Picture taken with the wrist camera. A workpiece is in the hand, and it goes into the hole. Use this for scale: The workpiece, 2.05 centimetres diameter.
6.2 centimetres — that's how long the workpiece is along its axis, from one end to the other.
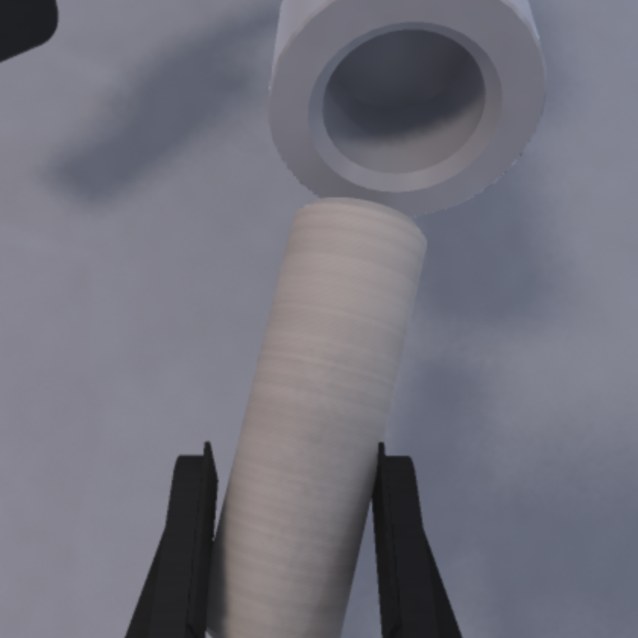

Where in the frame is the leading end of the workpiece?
(361, 220)

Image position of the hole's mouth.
(402, 117)

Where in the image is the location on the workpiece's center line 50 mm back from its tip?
(285, 551)

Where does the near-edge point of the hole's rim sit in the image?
(403, 38)

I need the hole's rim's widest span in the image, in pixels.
167 px

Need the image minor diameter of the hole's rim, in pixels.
141 px

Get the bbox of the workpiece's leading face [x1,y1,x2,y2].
[307, 197, 417, 241]

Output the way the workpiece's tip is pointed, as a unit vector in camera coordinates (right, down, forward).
[0.23, -0.97, 0.11]

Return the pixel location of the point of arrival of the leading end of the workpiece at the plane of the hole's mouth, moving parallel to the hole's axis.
(361, 184)

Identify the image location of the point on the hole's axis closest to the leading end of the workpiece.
(405, 154)

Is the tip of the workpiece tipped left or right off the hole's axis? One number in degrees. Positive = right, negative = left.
14

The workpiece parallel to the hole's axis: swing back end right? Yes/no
Yes

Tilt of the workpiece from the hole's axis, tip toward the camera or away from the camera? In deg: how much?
Toward, 26 degrees

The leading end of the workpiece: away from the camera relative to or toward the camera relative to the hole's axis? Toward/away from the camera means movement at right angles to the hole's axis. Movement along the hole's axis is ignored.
Away

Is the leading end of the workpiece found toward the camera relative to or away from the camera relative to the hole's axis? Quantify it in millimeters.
Away, 11.5 mm

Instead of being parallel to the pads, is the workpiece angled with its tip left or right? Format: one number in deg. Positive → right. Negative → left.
13

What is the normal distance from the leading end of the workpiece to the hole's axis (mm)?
13.1 mm
